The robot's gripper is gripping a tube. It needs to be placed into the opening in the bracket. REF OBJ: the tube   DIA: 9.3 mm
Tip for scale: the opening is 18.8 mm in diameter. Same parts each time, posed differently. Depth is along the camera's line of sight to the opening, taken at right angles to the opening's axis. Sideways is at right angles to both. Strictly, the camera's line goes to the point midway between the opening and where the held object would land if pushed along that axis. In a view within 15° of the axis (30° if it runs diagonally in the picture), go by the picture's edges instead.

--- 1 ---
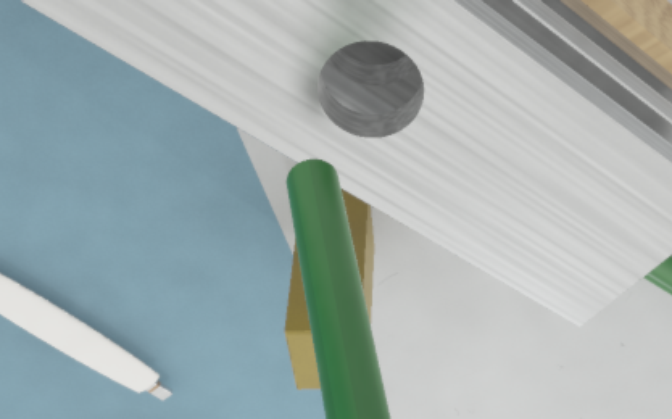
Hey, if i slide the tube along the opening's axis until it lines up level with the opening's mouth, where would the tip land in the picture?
(317, 136)

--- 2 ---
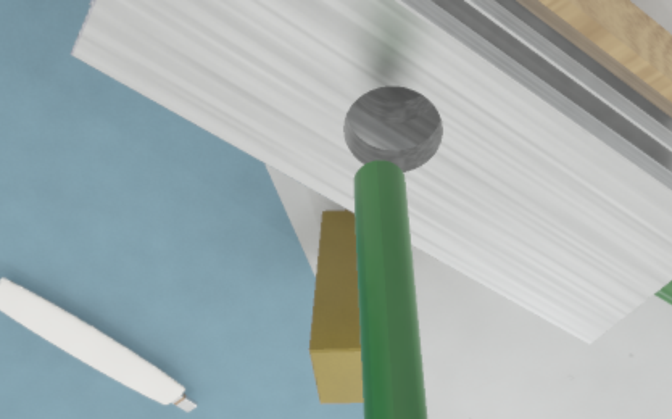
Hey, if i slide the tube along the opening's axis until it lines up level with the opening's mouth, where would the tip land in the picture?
(381, 126)

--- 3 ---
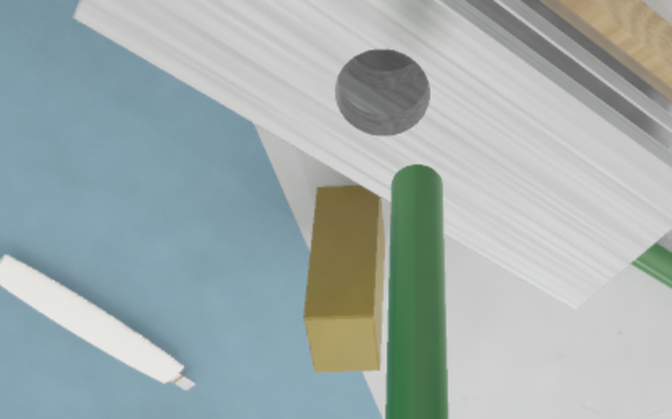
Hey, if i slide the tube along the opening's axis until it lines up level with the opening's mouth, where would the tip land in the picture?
(417, 94)

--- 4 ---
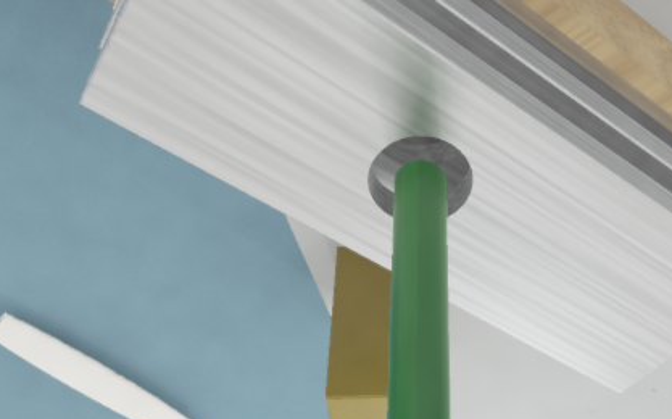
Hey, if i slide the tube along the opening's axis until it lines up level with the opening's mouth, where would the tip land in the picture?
(420, 181)

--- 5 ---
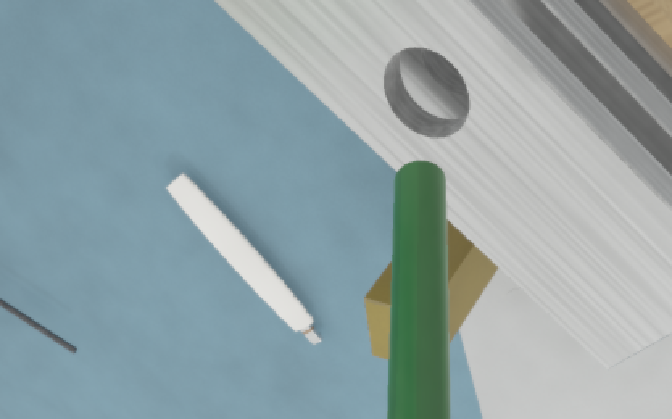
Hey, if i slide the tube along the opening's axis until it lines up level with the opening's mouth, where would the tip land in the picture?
(479, 105)

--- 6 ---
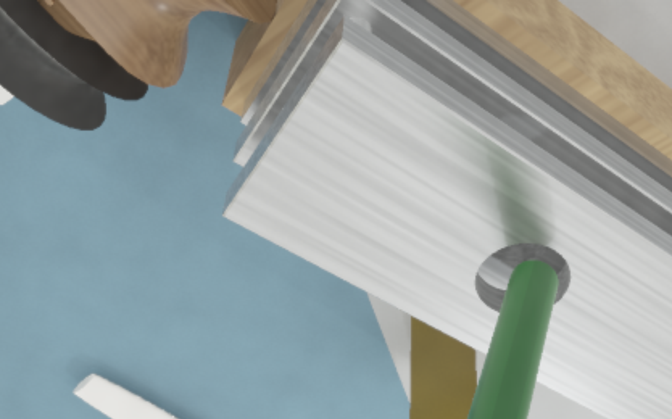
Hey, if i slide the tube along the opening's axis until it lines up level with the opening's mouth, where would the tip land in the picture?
(532, 268)

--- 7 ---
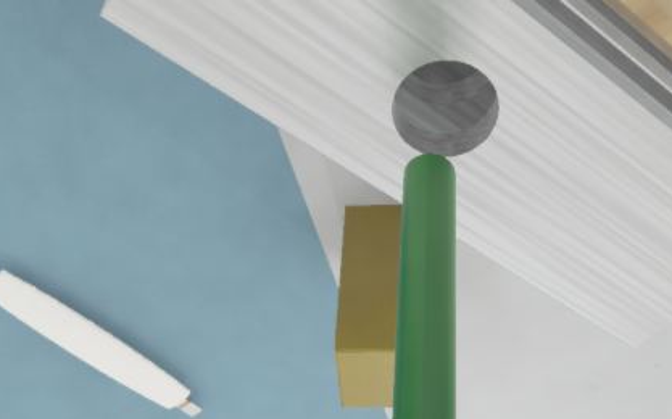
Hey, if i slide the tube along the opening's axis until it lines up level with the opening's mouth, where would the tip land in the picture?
(429, 149)

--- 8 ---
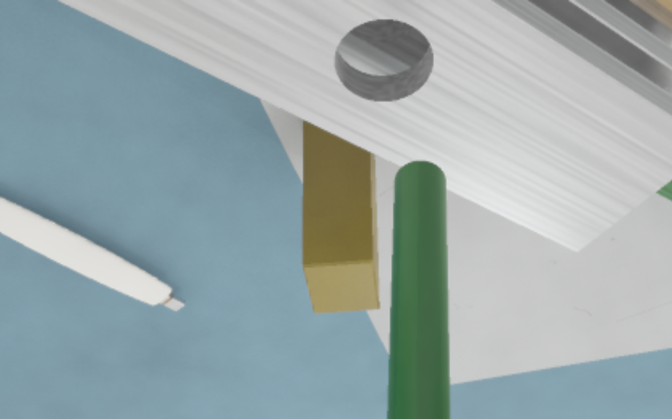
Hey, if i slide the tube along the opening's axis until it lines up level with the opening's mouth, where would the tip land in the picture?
(413, 70)
